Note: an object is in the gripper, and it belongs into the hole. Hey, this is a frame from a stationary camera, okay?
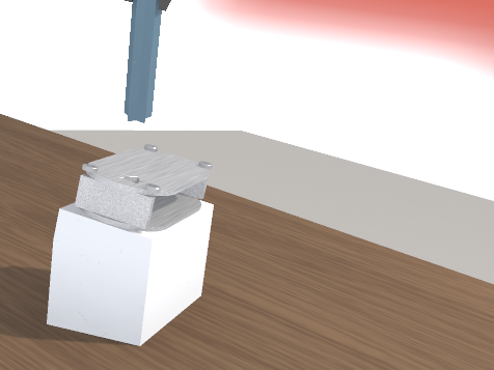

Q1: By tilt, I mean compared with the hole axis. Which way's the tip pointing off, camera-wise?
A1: Away from the camera.
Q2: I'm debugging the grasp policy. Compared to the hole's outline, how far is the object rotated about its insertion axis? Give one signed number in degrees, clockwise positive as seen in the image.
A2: -18°
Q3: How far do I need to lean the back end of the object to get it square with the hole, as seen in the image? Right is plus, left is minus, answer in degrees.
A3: 7°
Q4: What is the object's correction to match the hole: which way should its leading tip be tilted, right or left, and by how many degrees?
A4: Left, 7 degrees
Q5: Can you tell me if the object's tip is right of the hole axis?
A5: no
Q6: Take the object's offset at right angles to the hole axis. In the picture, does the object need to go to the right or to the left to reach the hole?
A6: It needs to go to the right.
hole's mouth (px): (132, 178)
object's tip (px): (137, 117)
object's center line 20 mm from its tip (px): (141, 69)
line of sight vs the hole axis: 77 deg
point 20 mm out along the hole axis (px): (143, 130)
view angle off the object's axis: 62 deg
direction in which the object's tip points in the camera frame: [-0.11, 0.74, 0.67]
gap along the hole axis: 24 mm
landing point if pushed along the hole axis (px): (124, 176)
